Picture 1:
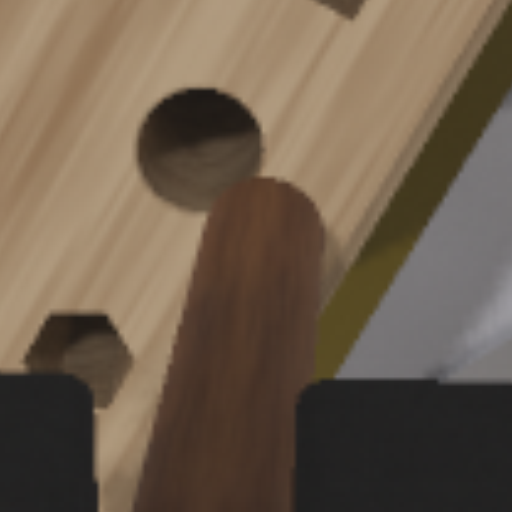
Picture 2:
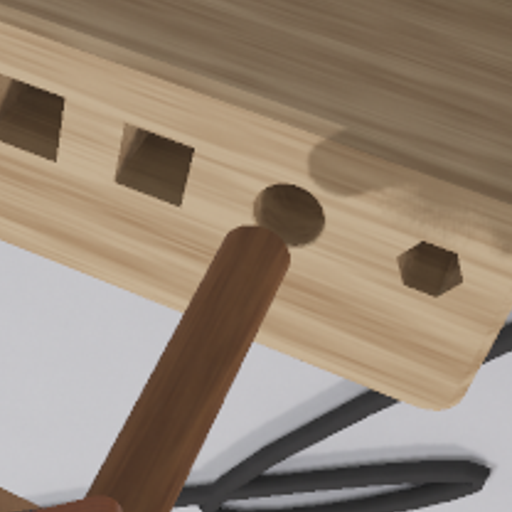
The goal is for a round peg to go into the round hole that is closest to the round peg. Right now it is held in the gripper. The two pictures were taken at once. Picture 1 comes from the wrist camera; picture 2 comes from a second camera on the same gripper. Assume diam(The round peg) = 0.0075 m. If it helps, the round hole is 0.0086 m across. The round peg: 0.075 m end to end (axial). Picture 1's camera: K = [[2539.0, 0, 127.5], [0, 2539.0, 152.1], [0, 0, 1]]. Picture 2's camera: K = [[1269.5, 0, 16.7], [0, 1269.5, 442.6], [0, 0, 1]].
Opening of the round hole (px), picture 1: (200, 151)
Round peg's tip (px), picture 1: (264, 236)
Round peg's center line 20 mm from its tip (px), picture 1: (247, 335)
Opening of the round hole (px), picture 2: (287, 216)
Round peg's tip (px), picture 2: (256, 253)
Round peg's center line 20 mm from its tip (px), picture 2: (191, 379)
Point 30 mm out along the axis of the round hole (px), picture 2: (195, 381)
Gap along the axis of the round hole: 14 mm
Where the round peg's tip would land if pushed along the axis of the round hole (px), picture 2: (296, 183)
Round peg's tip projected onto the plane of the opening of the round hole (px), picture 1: (264, 181)
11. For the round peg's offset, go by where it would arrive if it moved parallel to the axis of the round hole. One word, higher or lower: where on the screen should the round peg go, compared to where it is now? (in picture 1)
higher
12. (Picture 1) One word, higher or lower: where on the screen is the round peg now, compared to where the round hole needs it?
lower
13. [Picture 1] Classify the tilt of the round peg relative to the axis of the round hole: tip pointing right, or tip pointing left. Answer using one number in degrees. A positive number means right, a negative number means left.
3
